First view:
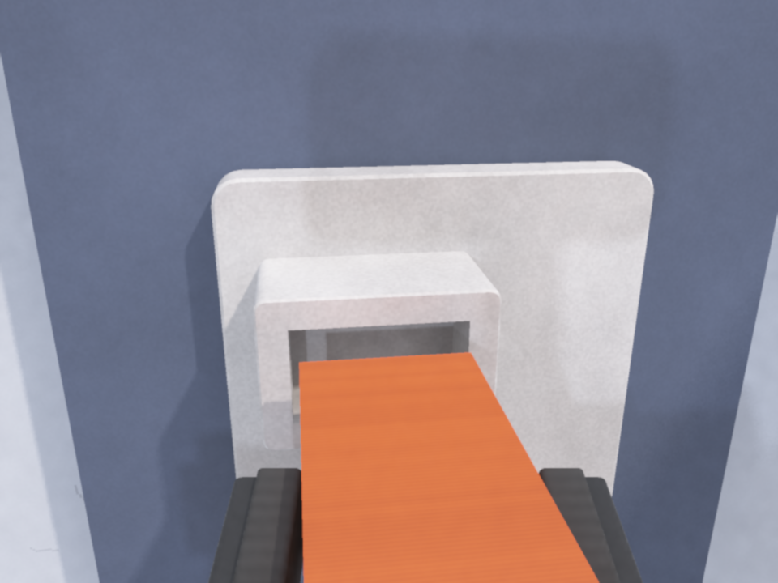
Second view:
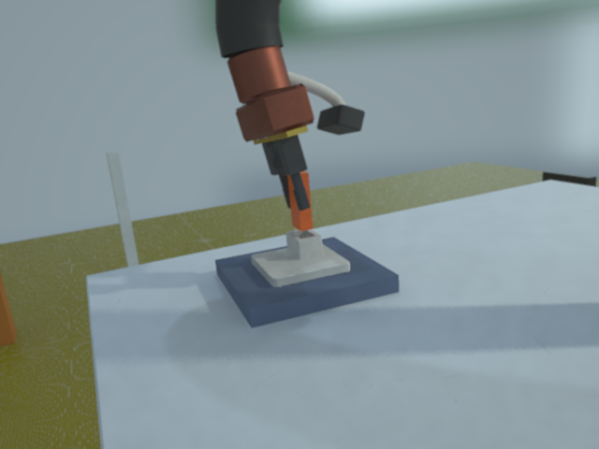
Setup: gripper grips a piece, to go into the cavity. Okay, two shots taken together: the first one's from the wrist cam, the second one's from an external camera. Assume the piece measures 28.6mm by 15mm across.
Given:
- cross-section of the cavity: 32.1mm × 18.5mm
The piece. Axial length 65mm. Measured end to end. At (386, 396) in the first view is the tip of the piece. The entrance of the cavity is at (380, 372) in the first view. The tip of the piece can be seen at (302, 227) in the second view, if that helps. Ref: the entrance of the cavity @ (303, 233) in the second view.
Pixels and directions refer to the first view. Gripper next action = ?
It's lined up and straight, so slide it straight in.
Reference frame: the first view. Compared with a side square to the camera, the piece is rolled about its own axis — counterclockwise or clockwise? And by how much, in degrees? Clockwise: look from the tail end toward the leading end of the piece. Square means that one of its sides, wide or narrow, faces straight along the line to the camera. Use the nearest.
clockwise, 13°
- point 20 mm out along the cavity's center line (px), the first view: (396, 432)
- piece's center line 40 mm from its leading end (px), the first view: (430, 567)
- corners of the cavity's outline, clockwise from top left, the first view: (287, 330), (470, 320), (466, 411), (293, 423)
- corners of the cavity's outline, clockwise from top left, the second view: (291, 231), (305, 229), (315, 235), (300, 238)
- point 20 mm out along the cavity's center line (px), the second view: (301, 217)
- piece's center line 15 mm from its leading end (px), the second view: (301, 214)
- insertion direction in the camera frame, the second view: [0.08, 0.96, 0.27]
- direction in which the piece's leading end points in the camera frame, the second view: [0.08, 0.96, 0.27]
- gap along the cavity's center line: 8 mm
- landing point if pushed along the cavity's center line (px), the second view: (302, 233)
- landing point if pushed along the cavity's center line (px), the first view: (380, 375)
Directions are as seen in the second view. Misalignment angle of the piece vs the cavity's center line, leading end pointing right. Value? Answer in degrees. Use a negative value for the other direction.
0
